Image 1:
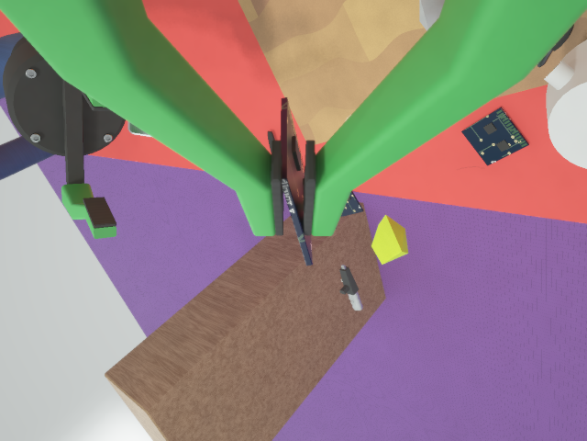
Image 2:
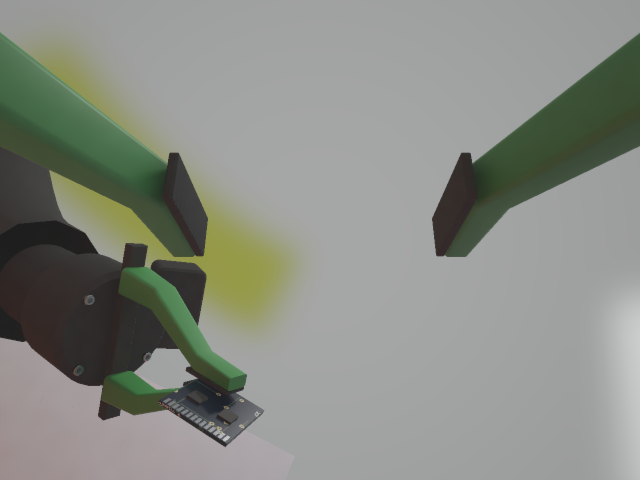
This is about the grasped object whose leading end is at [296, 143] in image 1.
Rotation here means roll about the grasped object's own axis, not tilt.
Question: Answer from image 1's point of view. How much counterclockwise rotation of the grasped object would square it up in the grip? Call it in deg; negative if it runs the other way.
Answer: -12
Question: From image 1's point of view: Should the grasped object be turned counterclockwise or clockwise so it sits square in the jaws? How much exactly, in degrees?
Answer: 12° clockwise
